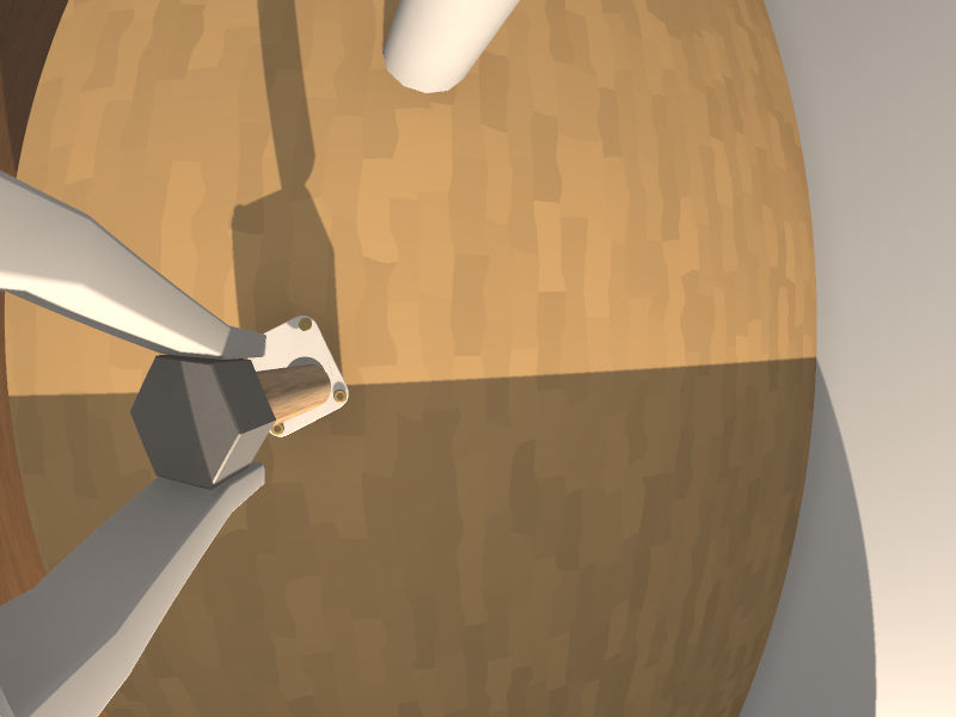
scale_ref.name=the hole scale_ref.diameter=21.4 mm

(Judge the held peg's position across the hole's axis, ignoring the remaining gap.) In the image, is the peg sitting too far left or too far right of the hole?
Right

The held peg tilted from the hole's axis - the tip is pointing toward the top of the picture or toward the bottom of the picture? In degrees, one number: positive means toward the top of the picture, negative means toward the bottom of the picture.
-2

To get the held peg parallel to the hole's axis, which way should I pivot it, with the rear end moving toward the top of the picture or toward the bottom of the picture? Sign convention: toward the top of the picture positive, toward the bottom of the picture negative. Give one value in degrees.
-2

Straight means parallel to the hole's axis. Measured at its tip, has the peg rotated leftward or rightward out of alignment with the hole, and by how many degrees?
Rightward, 20°

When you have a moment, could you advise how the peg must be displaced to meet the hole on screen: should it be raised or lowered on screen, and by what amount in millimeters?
Raised, 2.1 mm

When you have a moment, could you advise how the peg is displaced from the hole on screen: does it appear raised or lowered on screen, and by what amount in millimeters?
Lowered, 2.1 mm
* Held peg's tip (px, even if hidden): x=311, y=385
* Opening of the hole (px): x=305, y=378
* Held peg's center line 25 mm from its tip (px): x=291, y=391
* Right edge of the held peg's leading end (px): x=328, y=385
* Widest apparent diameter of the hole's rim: 43 px
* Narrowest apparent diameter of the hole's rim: 41 px
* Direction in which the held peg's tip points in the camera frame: [-0.01, -0.03, 1.00]
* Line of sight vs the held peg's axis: 21°
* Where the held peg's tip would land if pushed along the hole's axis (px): x=311, y=382
